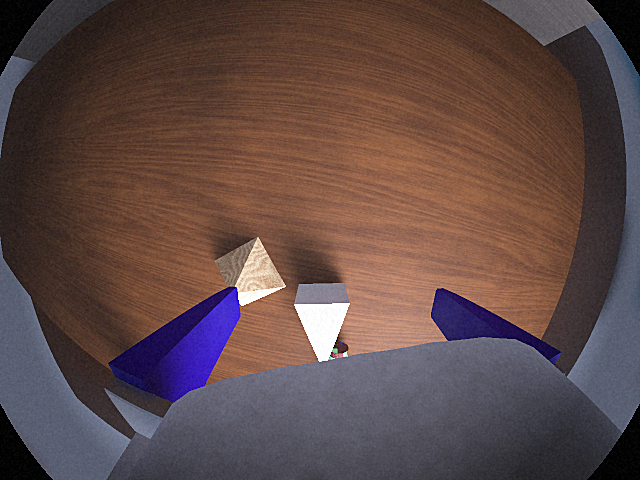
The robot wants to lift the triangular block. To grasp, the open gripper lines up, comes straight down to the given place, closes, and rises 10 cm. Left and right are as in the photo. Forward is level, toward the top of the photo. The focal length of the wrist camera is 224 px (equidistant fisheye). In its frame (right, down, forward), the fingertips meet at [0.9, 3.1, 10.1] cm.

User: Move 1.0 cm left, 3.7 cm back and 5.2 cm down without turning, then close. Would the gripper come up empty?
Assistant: No

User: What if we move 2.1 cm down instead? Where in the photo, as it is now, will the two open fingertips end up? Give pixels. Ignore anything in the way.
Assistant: [250, 285] and [418, 287]

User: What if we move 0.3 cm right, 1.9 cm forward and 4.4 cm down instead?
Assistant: [263, 244] and [411, 247]

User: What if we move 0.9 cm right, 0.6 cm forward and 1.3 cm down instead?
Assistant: [262, 281] and [438, 282]
